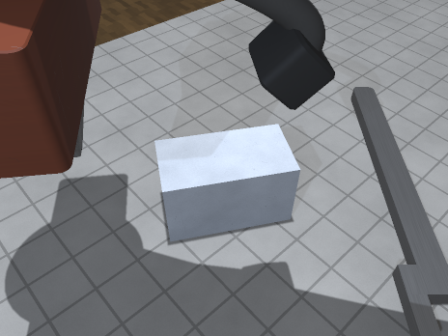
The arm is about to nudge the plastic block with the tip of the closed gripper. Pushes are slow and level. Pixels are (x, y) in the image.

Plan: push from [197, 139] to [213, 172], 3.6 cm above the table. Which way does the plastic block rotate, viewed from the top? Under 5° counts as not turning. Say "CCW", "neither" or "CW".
CCW
